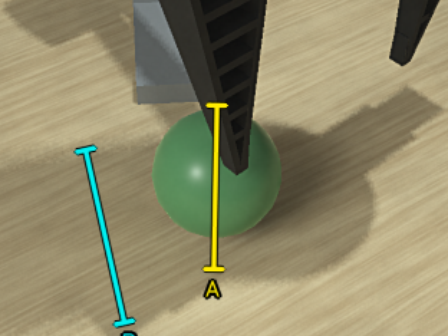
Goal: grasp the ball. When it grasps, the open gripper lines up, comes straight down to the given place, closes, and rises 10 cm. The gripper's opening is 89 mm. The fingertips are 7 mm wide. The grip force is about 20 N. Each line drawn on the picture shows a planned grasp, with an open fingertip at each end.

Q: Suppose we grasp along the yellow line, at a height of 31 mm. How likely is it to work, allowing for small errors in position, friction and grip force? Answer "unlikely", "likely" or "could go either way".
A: likely
